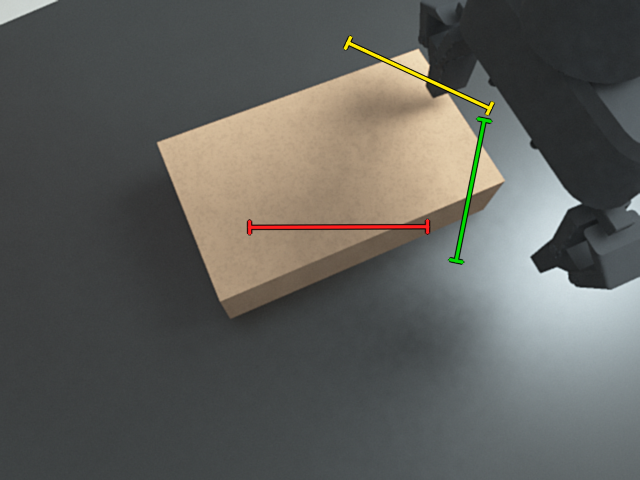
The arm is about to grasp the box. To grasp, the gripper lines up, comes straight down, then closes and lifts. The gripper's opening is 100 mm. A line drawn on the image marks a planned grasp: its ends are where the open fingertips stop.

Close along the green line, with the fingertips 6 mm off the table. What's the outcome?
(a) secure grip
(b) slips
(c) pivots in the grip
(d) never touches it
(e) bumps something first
b
